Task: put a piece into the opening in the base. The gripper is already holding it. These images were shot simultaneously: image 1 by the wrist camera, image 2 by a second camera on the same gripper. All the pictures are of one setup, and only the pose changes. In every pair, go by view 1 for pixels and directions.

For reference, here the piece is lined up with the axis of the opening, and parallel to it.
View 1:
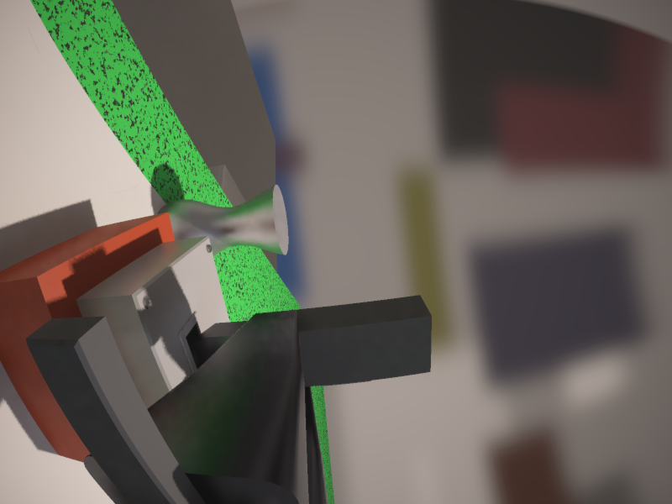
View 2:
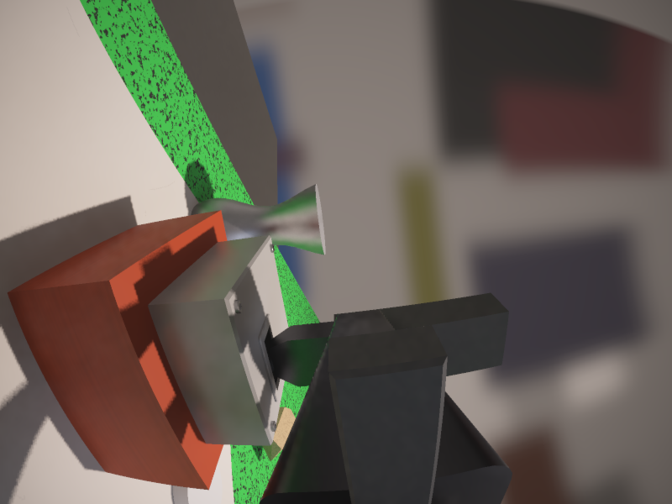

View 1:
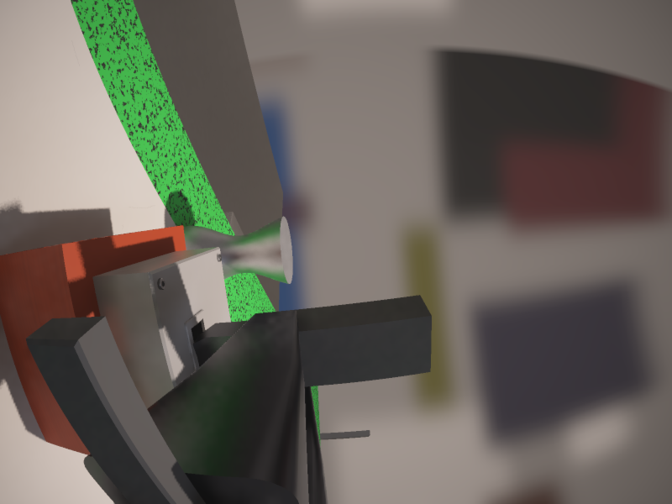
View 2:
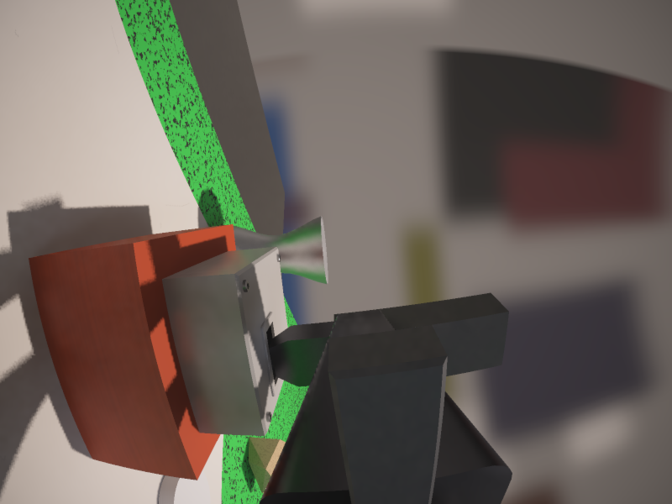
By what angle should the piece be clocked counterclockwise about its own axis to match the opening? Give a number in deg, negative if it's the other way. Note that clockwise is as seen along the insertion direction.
-10
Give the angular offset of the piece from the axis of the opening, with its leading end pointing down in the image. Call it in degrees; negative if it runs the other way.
+2
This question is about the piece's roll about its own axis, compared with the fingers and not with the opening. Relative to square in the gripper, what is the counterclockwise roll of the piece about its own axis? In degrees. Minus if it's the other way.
0
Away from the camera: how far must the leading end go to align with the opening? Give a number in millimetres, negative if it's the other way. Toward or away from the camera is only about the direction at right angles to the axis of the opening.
+4.9
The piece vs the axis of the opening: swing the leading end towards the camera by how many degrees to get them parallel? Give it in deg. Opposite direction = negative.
+1
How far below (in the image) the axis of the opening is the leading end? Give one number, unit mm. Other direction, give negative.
+1.8

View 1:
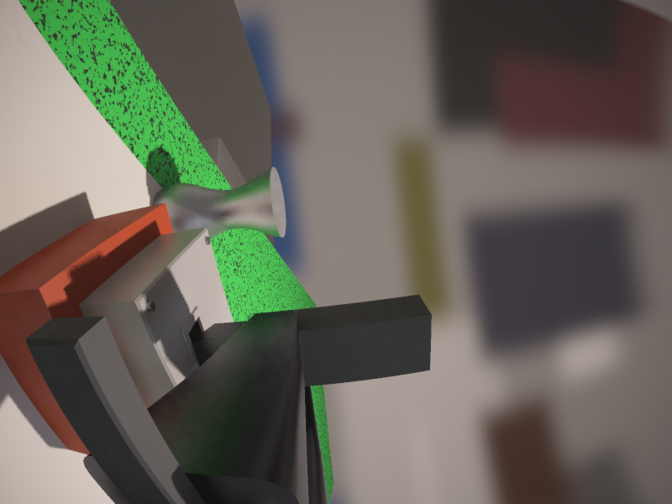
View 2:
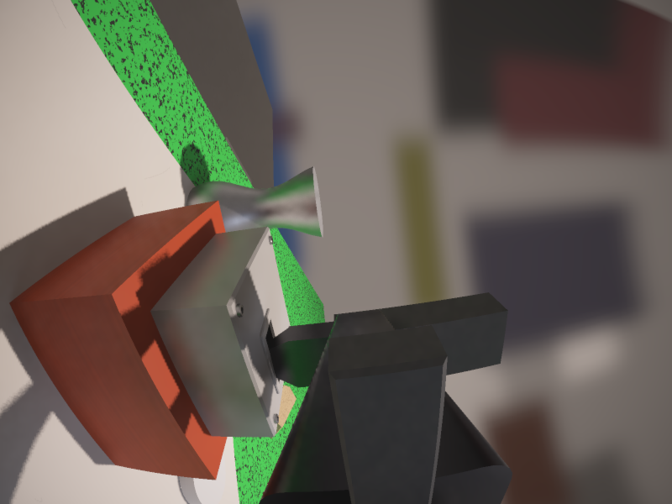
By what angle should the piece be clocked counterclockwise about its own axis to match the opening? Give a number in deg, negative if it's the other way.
+5
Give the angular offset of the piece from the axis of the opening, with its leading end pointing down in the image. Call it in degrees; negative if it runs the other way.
0
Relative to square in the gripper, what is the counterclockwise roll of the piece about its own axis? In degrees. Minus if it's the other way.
0
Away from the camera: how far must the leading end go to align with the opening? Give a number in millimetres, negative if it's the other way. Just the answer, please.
+4.5
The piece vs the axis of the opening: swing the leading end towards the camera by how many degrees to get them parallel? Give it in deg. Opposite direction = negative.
-2
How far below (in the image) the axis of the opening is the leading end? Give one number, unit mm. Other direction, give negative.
+2.9

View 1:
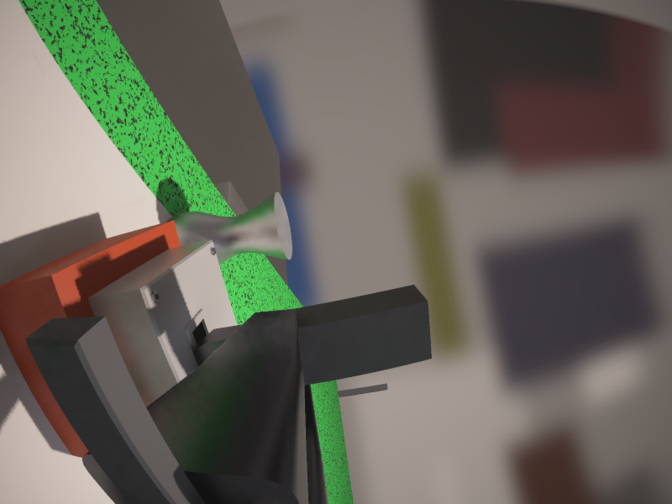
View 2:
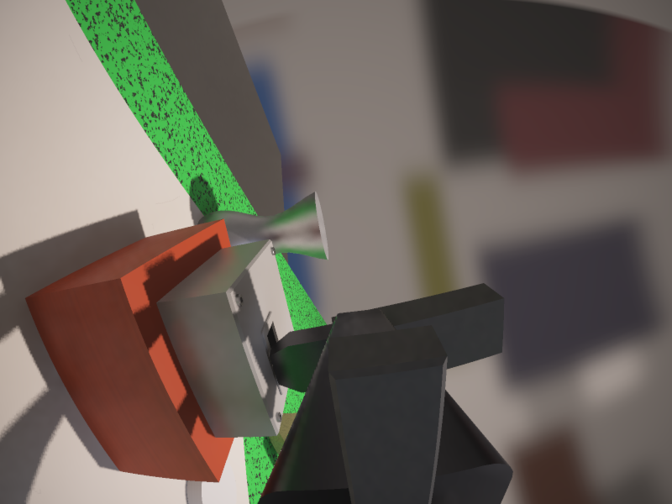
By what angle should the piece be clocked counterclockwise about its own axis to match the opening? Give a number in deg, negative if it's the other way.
0
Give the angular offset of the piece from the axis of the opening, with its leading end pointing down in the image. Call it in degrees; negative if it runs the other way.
+2
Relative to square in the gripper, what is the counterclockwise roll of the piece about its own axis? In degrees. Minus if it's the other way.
-2
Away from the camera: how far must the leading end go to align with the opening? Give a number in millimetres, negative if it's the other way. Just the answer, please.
+8.5
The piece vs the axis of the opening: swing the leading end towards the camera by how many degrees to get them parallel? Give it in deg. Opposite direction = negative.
-4
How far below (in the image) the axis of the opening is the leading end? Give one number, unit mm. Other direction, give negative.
+5.1

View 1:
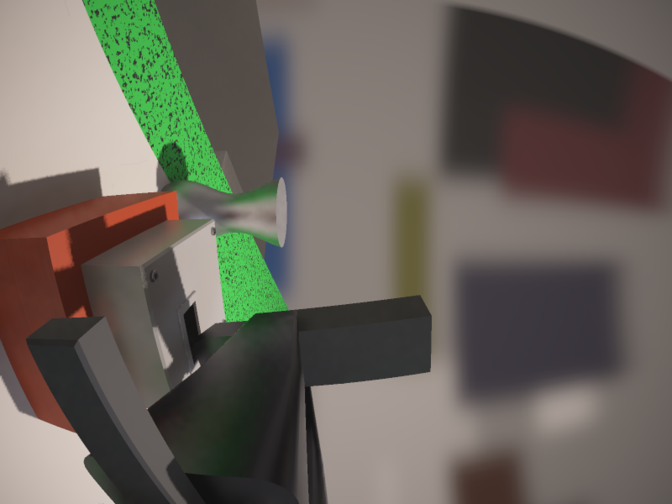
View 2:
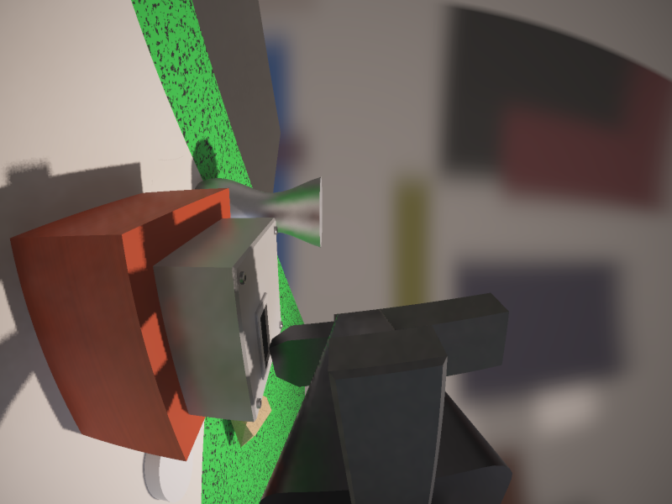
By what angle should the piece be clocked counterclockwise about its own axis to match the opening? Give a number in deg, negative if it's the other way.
0
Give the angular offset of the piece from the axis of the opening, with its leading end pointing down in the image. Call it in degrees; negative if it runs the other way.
+6
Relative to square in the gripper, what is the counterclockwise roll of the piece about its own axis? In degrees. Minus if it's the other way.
0
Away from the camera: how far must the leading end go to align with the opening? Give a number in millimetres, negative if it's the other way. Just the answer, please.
+0.7
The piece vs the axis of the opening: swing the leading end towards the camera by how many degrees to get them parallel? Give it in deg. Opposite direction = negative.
+4
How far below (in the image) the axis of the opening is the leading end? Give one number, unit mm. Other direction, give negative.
+9.0

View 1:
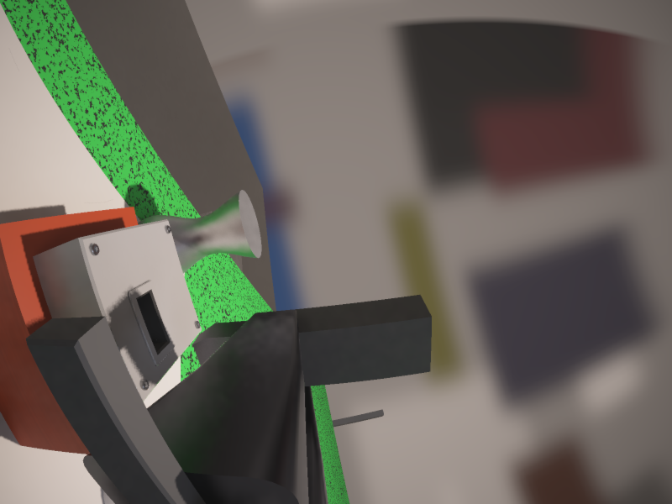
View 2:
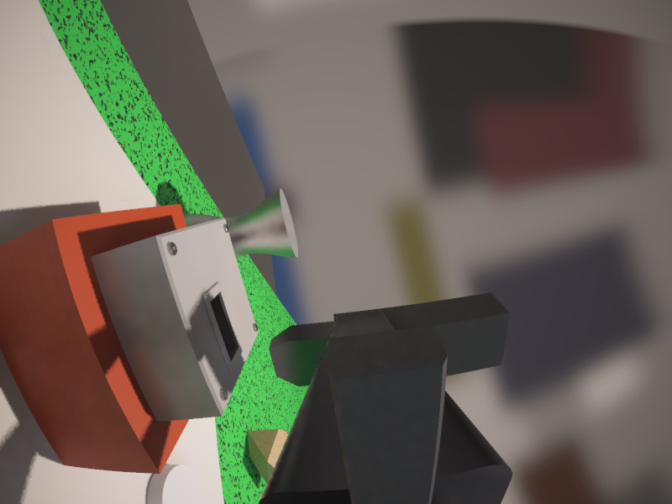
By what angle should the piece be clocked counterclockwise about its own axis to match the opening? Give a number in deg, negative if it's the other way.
-9
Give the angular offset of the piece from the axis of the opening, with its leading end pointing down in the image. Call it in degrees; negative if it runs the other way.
-7
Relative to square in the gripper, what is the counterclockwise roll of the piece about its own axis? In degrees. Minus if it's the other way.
+2
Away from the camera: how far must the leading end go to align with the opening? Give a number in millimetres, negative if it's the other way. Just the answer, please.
-10.5
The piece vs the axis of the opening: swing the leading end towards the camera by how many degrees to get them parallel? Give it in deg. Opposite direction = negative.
+1
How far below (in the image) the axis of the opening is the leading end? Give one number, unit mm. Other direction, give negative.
+17.2
